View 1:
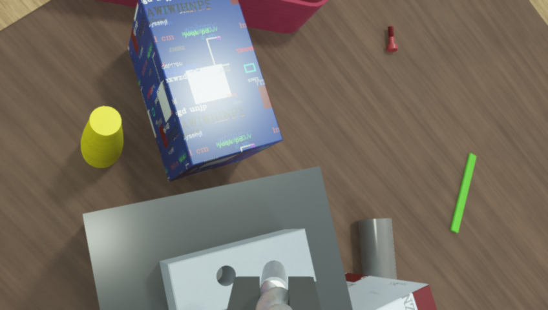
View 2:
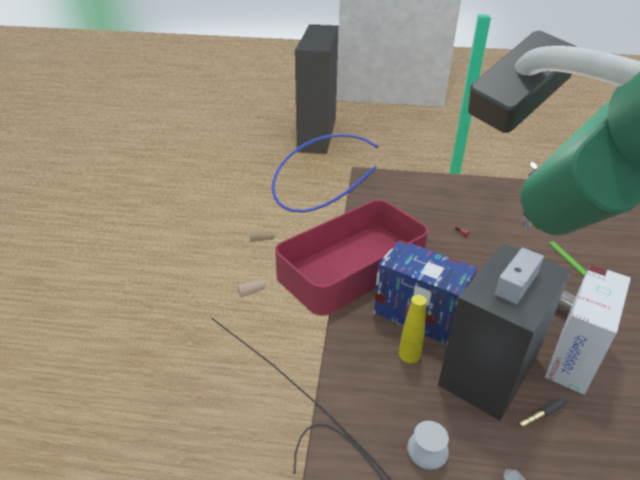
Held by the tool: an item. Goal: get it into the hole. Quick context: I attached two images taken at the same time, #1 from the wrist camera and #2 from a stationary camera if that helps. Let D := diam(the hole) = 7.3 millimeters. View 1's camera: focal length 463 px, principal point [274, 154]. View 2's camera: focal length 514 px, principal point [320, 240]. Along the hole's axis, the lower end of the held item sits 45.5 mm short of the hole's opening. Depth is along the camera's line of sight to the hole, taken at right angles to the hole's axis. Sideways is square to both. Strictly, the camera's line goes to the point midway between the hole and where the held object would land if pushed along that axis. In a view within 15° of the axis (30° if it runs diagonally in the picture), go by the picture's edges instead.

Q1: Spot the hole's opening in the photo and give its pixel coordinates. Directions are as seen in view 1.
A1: [226, 275]

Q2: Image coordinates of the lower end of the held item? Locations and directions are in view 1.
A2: [274, 271]

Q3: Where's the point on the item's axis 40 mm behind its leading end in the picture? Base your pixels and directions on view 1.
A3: [274, 299]

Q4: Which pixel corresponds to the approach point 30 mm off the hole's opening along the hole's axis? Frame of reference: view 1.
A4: [253, 283]

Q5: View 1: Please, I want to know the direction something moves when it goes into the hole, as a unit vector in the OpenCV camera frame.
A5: [-0.37, 0.16, 0.92]

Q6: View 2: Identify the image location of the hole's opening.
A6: [518, 269]

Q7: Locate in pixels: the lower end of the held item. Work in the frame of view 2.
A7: [526, 225]

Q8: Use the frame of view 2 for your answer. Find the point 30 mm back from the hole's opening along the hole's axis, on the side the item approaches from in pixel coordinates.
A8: [526, 243]

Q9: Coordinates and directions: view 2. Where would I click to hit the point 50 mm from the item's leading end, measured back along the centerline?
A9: [531, 186]

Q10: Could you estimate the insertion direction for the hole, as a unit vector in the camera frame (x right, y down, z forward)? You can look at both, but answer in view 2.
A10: [-0.01, 0.80, 0.60]

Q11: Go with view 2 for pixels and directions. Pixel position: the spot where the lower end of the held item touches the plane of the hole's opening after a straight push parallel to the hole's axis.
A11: [514, 267]

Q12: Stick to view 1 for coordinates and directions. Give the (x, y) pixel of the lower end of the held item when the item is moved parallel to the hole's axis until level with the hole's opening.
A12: [228, 262]

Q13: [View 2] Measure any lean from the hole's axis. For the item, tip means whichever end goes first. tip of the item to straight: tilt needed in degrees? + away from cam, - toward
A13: -21°

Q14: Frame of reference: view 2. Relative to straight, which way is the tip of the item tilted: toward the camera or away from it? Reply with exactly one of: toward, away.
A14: away

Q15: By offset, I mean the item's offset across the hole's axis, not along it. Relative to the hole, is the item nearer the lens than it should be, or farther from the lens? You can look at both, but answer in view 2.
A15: Farther

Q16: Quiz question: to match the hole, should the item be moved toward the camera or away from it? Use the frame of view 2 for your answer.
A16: Toward it

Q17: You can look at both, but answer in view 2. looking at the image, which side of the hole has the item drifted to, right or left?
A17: left

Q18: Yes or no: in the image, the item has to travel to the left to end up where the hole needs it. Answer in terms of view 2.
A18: No

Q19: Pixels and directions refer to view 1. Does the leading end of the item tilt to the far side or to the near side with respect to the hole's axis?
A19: Far side

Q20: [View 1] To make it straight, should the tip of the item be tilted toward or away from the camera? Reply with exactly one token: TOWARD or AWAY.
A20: TOWARD
